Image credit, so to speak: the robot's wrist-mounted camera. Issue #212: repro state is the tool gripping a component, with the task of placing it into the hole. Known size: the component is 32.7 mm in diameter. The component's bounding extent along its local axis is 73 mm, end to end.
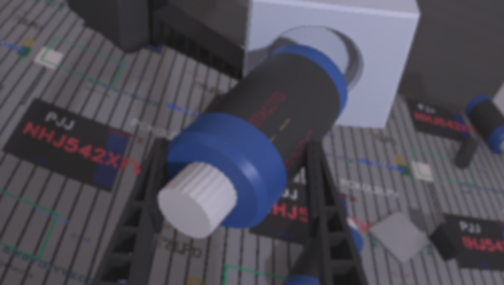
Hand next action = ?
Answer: Swing the component's back end 23° right and 11° farther from the camera, pivoting on its leading end. Move the component 2.0 mm right and 0.9 mm closer to the camera. Then guide it straight in.
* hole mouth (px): (312, 67)
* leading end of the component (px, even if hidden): (306, 83)
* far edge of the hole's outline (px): (311, 101)
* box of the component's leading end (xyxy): [270, 47, 344, 118]
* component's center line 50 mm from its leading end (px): (232, 163)
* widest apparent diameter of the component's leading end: 80 px
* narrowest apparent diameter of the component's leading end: 63 px
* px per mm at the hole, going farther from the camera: 2.1
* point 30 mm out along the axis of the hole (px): (311, 126)
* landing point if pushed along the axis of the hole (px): (306, 69)
